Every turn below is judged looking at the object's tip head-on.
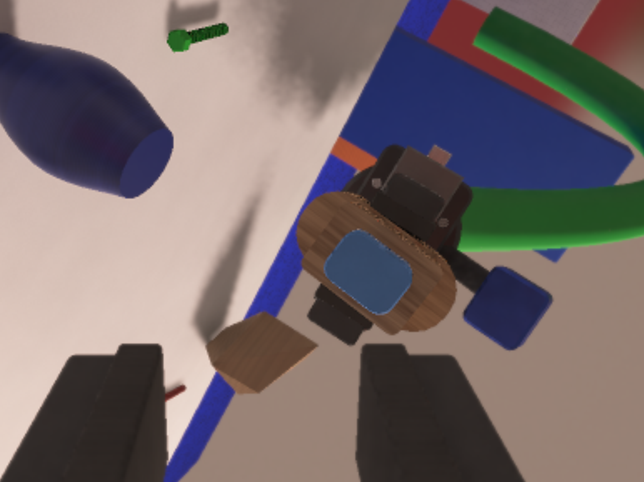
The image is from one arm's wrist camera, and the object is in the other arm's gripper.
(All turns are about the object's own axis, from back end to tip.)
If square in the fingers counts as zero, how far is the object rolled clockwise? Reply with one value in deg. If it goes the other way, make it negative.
5
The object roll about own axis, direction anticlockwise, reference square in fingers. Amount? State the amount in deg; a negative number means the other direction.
-5
